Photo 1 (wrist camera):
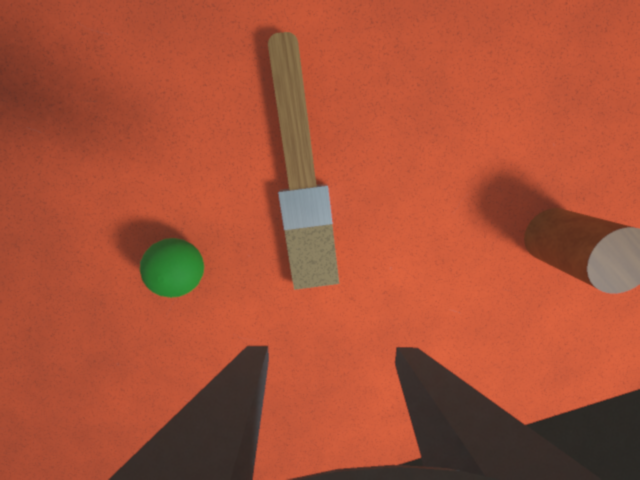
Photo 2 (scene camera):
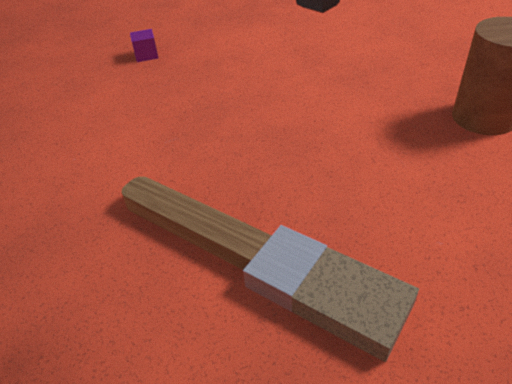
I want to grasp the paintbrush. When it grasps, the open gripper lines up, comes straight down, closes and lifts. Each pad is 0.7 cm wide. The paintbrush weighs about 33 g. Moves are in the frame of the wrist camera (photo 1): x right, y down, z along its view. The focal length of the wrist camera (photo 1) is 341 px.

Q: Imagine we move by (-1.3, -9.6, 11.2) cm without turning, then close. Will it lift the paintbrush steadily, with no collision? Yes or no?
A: Yes

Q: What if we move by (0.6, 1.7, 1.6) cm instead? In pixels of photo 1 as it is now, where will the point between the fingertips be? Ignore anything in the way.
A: (346, 383)

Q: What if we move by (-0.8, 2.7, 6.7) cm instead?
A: (313, 362)

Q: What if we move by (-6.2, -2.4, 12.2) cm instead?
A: (235, 259)

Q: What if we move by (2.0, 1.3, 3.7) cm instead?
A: (375, 356)

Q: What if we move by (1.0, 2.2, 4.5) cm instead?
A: (350, 370)

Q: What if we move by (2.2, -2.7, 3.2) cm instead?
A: (382, 266)

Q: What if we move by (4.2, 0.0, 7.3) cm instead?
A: (404, 309)

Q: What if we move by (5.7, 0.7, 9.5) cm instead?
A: (421, 312)
